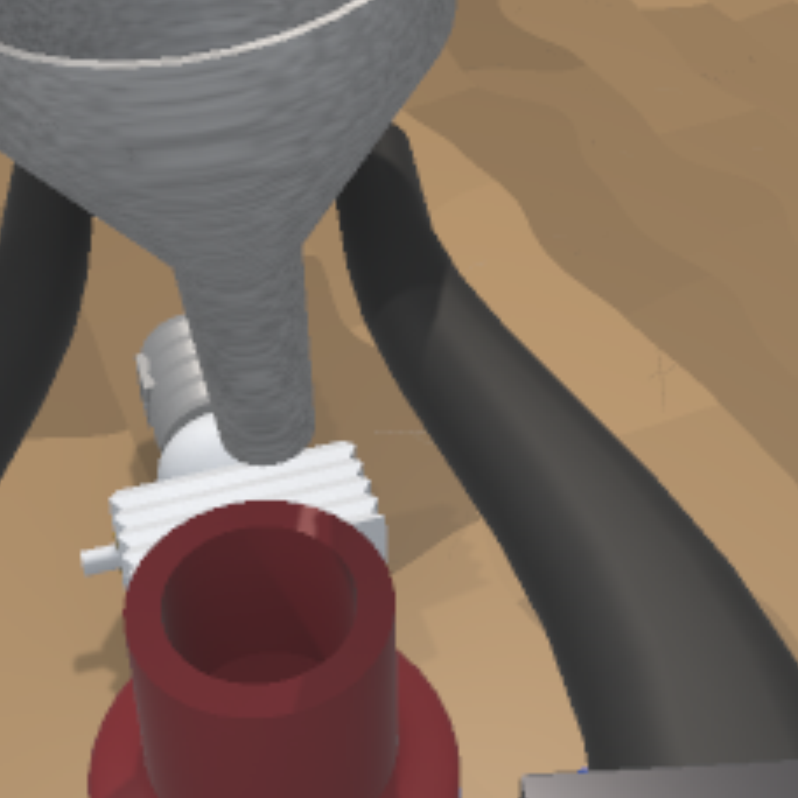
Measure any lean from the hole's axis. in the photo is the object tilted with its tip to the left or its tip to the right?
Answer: right
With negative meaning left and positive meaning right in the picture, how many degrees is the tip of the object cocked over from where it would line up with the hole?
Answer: 3.6°
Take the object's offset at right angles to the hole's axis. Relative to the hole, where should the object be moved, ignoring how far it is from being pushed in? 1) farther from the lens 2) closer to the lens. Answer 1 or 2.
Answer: 2
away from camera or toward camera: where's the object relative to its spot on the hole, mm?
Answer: away from camera, 21 mm
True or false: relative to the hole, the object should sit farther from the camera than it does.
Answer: False
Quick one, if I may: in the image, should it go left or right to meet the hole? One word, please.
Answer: left
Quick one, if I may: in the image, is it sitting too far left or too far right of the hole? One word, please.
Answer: right
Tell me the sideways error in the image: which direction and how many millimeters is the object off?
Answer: Right, 2 mm
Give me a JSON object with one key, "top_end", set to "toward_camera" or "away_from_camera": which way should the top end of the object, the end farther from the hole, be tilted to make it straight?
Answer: {"top_end": "away_from_camera"}
